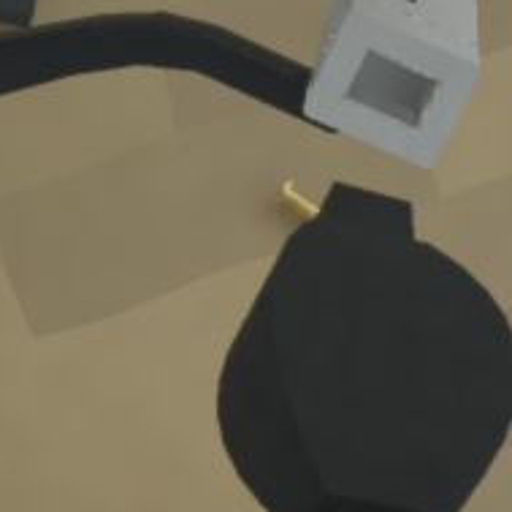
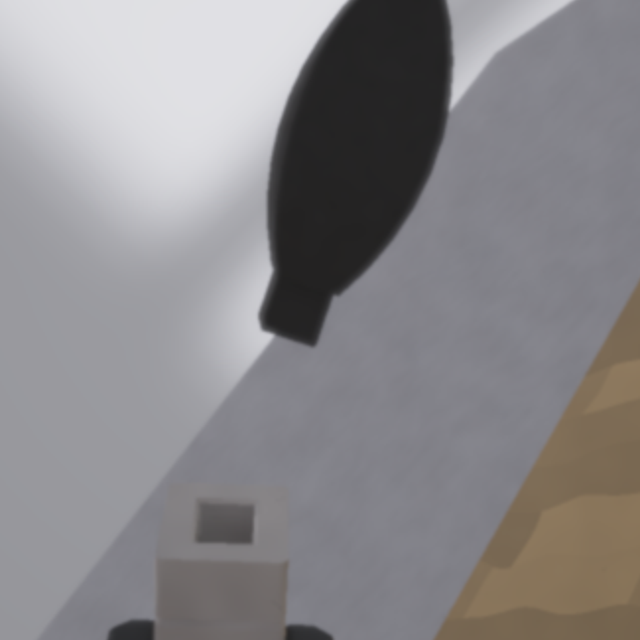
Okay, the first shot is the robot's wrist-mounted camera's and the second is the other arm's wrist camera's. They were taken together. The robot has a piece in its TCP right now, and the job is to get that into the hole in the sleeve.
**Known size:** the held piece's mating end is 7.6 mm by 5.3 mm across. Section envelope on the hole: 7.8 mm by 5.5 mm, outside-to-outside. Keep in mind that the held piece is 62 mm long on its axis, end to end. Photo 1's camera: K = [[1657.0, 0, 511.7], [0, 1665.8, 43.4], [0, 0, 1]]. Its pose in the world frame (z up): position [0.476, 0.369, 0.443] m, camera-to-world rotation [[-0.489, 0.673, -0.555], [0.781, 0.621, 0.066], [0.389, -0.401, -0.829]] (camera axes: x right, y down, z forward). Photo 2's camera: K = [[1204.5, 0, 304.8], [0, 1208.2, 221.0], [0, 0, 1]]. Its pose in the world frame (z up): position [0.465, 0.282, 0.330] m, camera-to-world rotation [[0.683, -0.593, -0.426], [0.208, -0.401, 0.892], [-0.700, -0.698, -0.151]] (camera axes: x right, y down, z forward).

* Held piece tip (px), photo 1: (361,210)
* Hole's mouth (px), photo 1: (391,90)
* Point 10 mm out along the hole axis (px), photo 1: (388,125)
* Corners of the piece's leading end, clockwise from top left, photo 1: (333,179), (411,200), (389,240), (311,219)
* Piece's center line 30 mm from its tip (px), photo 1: (372,484)
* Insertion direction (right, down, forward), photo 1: [-0.04, -0.30, 0.95]
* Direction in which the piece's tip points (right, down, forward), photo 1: [-0.10, -0.61, 0.78]
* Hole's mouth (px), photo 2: (225,520)
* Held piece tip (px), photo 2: (285,332)
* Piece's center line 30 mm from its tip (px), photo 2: (389,23)
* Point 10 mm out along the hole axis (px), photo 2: (228,425)
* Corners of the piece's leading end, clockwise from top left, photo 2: (256,317), (308,334), (315,348), (259,330)
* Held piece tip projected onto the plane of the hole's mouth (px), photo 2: (277,521)
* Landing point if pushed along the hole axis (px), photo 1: (371,133)
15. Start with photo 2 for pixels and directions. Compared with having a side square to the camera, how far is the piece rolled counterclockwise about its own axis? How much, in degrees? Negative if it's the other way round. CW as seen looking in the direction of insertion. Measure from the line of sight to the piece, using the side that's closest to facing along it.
+6.3
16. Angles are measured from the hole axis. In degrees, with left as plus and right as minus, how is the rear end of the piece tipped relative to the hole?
-16.6°
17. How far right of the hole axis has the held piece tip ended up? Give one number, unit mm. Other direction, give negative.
+5.0
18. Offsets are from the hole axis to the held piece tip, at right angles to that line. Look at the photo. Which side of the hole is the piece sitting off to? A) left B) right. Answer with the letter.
B
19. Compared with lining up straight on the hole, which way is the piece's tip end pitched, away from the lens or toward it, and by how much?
Toward the lens, 12.3°
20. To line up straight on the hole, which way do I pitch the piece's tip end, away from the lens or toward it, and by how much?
Away from the lens, 12.3°
